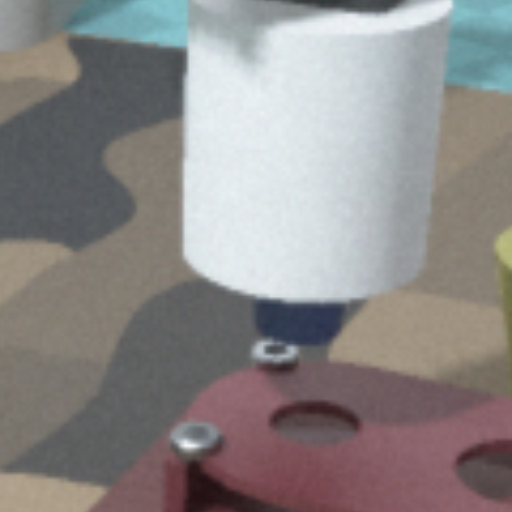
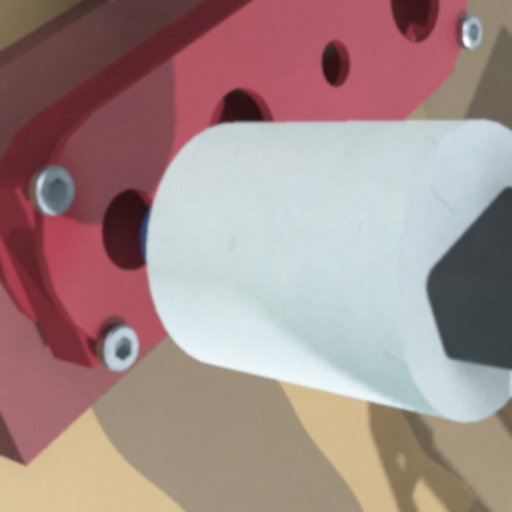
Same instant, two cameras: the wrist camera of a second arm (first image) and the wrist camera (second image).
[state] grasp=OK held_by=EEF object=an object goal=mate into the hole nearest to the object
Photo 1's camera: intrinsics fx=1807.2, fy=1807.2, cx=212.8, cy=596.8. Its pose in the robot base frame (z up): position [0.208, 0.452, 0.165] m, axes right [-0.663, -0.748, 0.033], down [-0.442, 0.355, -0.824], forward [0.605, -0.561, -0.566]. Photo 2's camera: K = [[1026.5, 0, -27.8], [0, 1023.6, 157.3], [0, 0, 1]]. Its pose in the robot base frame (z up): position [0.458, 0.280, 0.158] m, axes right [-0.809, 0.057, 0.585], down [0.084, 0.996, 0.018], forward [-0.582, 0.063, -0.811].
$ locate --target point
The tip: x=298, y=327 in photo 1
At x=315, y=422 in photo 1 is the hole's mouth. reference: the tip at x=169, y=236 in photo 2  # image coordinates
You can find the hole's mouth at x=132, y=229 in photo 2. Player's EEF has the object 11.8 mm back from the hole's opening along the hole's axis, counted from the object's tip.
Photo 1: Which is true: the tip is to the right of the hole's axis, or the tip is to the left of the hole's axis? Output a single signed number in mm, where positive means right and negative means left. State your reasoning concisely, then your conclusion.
Tip at x=298, y=327, hole at x=315, y=422
Gap along the axis ≈ 11.8 mm
Pushed straight in, it lands at x=293, y=407
Its miss has a component of 23.1 px left
Scale that way ≈ 7.59 px/mm
Offset = 23.1 / 7.59 = 3.0 mm
So: -3.0

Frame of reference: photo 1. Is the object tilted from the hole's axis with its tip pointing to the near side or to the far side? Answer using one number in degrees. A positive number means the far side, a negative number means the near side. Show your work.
If it were straight, the object would be seen about 64° from end-on
It's seen about 64° from end-on
Its rear end leans 64 - 64 = 0°
So: 0

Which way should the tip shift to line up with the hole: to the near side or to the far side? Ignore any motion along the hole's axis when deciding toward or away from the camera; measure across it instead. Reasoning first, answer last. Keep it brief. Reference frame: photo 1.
Photo 1: tip at x=298, y=327, hole at x=315, y=422
Photo 2: tip at x=169, y=236, hole at x=132, y=229
Let g be the gap along the axis, d the offset away from photo 1's camera, and s the offset to the right in photo 1
s ≈ -3.0 mm
In photo 1 it looks 12.1 mm out along the axis: 0.88 g + 0.48 d = 12.1
In photo 2 it looks 5.0 mm out along the axis: 0.71 g - 0.58 d + 0.4 s = 5.0
Solving: g = 11.7 mm, d = 3.7 mm
So: near side

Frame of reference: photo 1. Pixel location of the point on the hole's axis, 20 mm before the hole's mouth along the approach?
x=325, y=281

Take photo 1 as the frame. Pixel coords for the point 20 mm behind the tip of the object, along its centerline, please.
x=308, y=179

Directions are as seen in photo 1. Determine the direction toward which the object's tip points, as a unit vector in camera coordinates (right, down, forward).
[-0.03, 0.82, 0.57]

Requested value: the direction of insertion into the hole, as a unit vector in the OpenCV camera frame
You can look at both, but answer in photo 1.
[-0.03, 0.82, 0.57]

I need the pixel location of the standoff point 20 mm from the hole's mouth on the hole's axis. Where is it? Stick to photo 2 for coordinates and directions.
x=241, y=240

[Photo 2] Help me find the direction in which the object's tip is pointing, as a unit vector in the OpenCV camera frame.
[-0.59, -0.02, 0.81]

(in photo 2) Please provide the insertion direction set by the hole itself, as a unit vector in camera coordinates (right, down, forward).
[-0.59, -0.02, 0.81]

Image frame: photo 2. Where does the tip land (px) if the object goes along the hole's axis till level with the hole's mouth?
x=108, y=230
